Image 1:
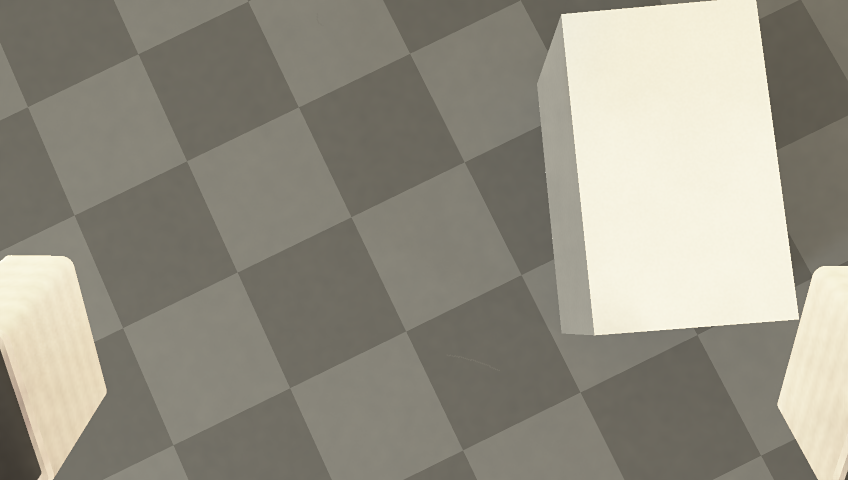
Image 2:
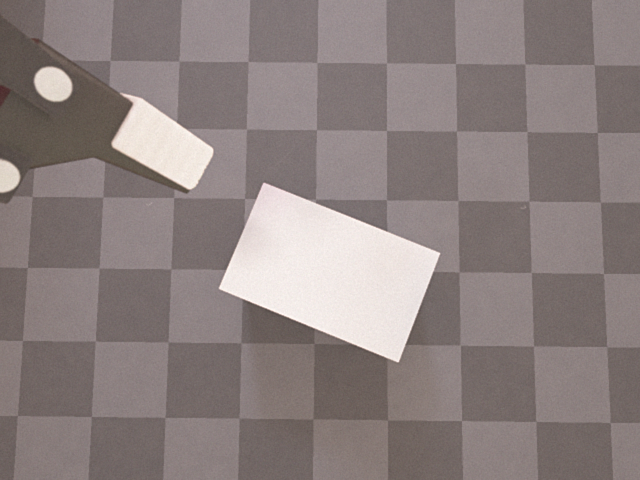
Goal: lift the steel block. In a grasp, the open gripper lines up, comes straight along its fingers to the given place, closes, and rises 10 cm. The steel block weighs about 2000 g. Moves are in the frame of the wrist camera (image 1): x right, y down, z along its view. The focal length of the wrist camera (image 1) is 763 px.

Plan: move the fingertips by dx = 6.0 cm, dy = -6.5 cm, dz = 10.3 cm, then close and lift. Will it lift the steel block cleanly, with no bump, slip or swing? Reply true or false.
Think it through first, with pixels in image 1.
Open fingertips: [469, 52] and [829, 53]
Their height above the table: 4.9 cm
Way in: clear.
The fingers overlap it by 1.9 cm from their tips.
Width at the pads: 5.3 cm
Once gripped, the pads press on it head-on.
Weight: about 2000 g
Center of mass: [647, 183]
That's more twist than the pads can resist.
Answer: false
